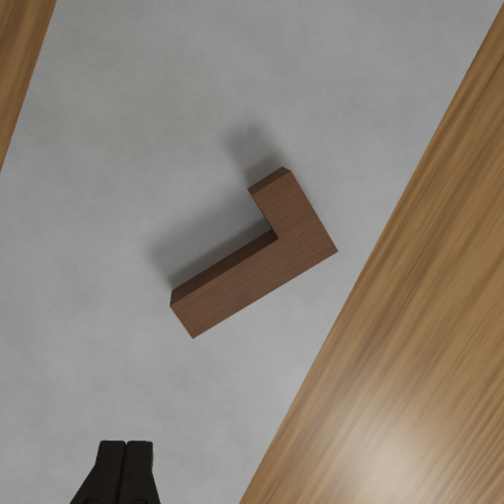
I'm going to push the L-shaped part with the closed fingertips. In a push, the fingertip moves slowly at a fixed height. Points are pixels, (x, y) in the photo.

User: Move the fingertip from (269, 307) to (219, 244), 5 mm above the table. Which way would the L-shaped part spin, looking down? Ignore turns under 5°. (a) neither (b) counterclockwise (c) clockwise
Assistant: c
